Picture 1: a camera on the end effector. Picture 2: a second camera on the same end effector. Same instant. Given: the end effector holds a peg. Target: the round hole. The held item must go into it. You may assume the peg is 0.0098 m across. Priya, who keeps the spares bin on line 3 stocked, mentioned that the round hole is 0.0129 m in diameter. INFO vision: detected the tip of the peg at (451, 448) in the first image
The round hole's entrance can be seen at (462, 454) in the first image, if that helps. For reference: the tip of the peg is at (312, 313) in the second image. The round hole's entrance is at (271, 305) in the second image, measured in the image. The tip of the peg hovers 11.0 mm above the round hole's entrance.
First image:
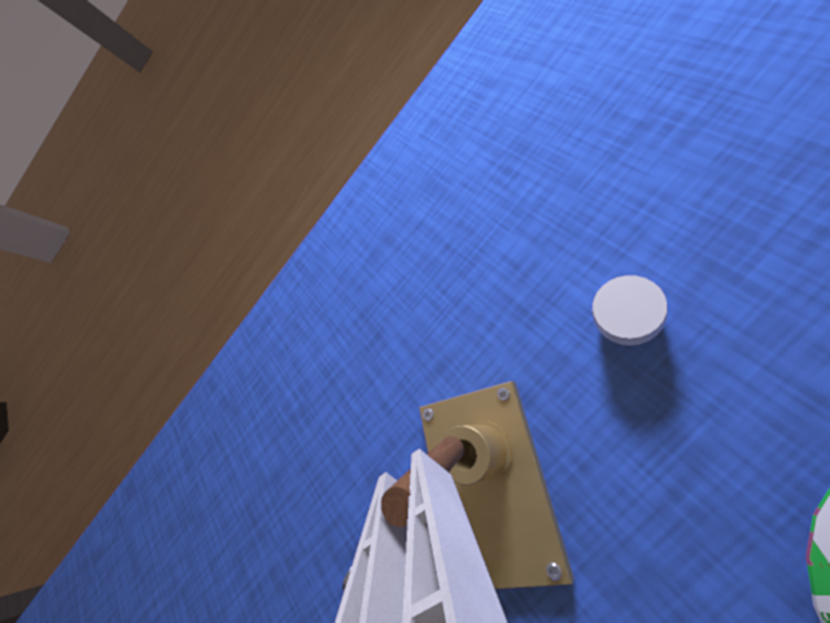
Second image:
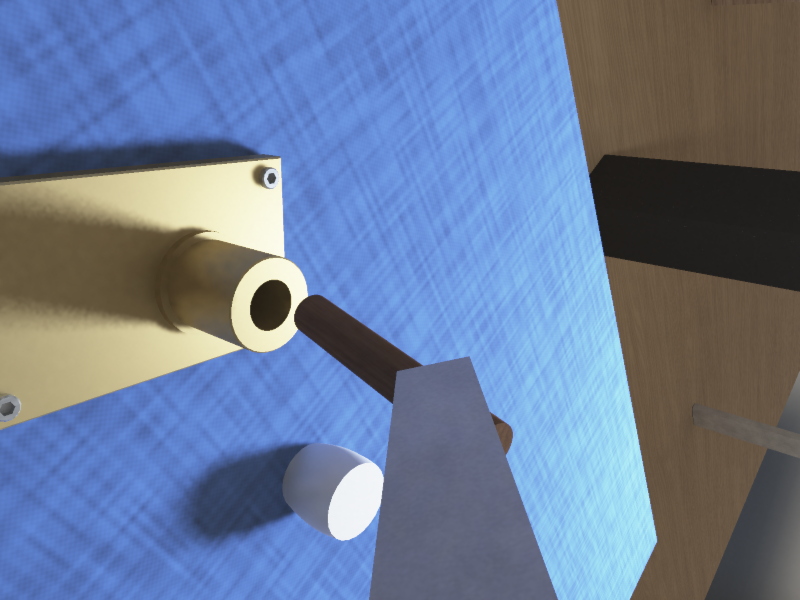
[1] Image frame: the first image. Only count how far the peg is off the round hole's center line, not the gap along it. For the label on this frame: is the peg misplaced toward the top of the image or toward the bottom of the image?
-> Top

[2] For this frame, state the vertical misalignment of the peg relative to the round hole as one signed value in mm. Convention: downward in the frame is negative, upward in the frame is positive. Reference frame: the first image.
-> +3.2 mm

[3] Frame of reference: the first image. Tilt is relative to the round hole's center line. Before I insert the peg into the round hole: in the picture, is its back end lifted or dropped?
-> Dropped

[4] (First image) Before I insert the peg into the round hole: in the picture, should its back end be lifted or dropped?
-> Lifted

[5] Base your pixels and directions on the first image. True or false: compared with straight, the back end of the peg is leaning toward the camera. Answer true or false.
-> true

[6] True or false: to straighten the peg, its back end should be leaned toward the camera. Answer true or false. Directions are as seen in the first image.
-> false
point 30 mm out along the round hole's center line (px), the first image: (432, 461)
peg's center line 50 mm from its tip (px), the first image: (412, 491)
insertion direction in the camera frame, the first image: [0.48, 0.24, 0.85]
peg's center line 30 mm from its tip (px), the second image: (387, 369)
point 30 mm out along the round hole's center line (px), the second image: (360, 335)
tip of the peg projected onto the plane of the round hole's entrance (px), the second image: (281, 303)
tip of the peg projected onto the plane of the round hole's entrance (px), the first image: (461, 446)

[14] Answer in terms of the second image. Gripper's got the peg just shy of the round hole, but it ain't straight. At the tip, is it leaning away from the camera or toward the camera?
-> Away

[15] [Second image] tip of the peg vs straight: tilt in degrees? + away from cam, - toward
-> +7°
